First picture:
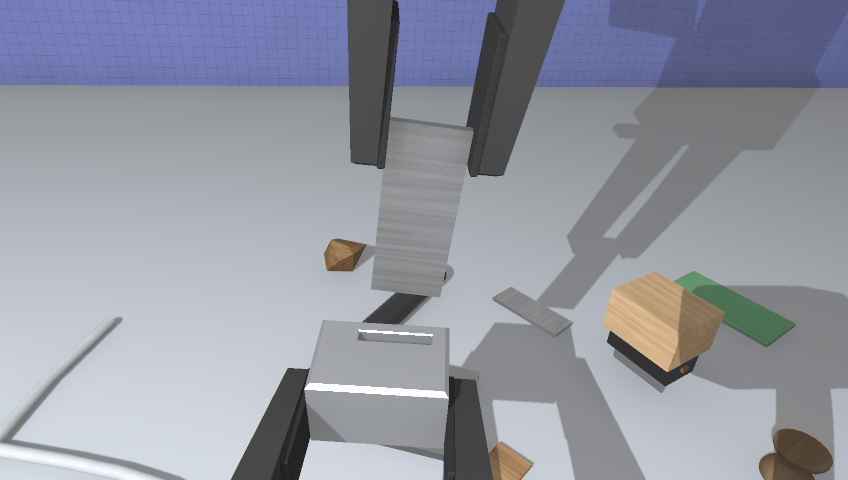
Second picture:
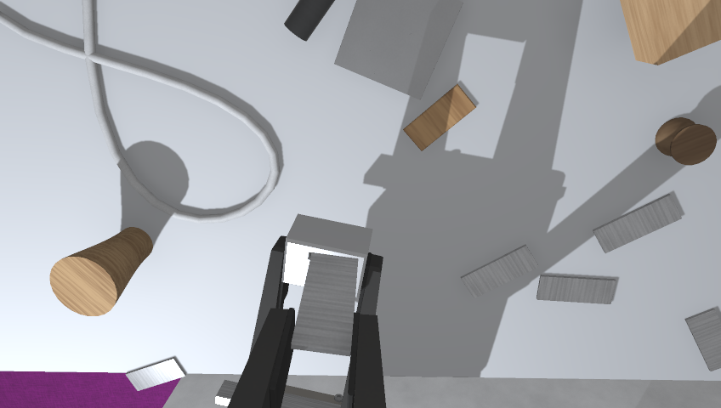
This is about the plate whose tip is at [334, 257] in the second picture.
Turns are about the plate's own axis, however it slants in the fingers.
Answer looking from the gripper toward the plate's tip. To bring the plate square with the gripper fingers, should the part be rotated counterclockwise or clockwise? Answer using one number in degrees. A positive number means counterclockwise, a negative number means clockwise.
5
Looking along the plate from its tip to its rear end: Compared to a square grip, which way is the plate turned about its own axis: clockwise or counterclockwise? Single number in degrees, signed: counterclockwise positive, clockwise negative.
5
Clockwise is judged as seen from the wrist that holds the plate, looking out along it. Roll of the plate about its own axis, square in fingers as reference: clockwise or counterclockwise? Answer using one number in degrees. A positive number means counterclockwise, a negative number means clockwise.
-5
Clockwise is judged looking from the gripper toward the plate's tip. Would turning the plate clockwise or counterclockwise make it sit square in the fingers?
Counterclockwise
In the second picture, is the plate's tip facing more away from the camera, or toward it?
Away
